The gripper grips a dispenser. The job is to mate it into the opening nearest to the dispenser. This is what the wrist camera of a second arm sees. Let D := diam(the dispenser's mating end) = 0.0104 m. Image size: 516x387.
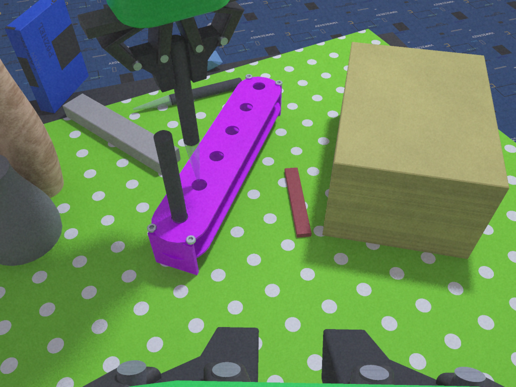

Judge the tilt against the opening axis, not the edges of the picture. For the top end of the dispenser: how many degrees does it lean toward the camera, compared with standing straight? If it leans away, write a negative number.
-1.8°
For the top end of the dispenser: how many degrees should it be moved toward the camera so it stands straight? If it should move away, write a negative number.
+1.8°
